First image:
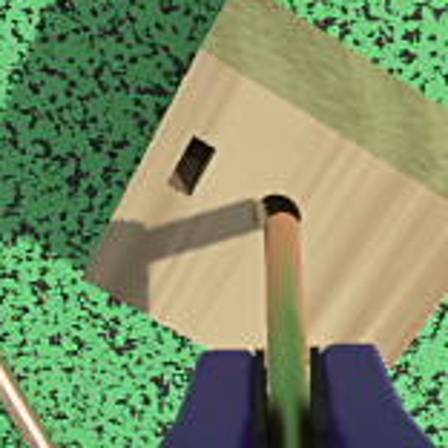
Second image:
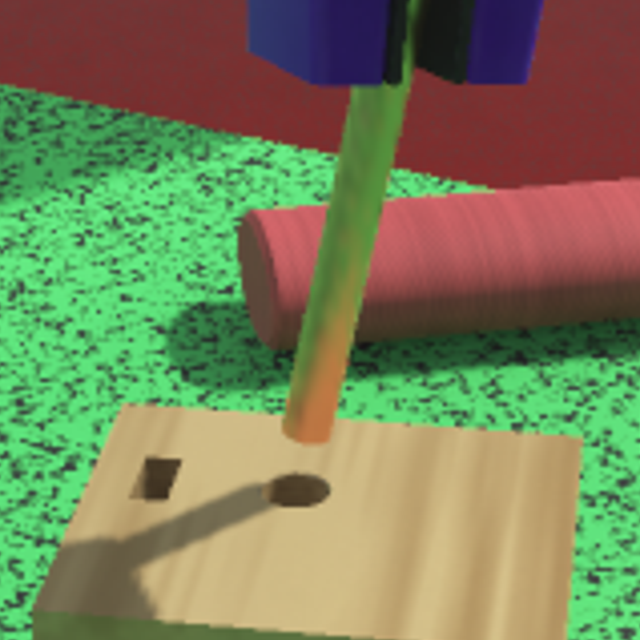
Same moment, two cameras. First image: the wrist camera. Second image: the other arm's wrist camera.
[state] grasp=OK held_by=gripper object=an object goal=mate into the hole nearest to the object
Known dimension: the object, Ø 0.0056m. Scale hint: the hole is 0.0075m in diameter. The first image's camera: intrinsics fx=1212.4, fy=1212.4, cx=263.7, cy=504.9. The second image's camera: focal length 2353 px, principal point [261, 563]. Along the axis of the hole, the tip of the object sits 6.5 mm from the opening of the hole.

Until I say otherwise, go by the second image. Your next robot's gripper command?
Tilt the object's back end 10° to the left and 4° further from the camera, pivoting on its tip. Shift the object 1.1 mm to the left and 1.5 mm nearer to the camera. Then guide it straight in.
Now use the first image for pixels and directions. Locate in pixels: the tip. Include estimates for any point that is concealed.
[281, 228]
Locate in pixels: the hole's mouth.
[276, 216]
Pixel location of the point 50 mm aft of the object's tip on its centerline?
[291, 442]
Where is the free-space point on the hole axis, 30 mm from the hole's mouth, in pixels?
[251, 305]
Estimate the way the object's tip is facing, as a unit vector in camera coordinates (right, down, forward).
[-0.01, -0.70, 0.71]
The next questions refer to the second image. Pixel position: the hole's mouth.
[295, 489]
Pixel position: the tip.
[306, 430]
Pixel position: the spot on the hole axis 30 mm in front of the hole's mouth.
[296, 238]
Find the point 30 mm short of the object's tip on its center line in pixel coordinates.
[360, 185]
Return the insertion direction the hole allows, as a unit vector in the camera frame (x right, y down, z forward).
[0.00, 0.85, 0.53]
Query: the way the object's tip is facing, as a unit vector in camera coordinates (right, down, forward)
[-0.17, 0.80, 0.58]
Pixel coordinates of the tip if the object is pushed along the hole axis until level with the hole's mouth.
[305, 482]
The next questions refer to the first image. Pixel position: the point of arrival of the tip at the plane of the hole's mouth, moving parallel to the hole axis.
[286, 211]
